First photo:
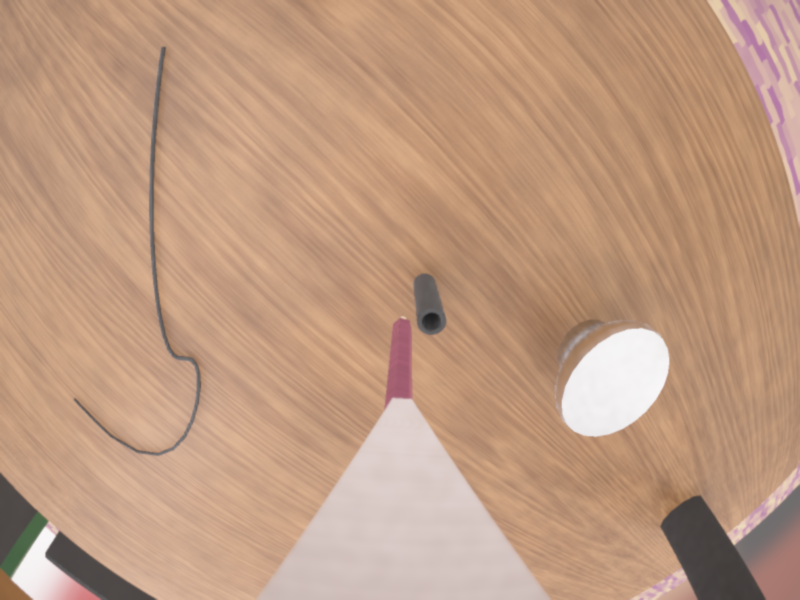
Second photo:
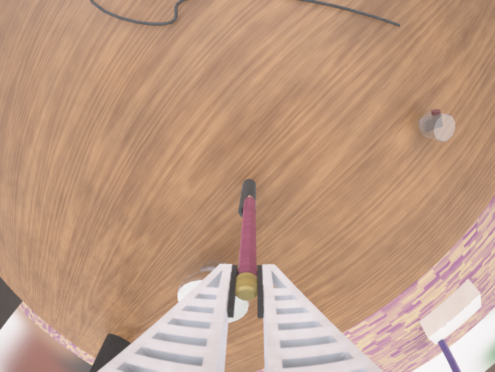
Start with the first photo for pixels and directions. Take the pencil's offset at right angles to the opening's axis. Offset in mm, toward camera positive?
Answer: 4.2 mm
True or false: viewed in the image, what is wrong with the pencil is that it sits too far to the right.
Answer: False
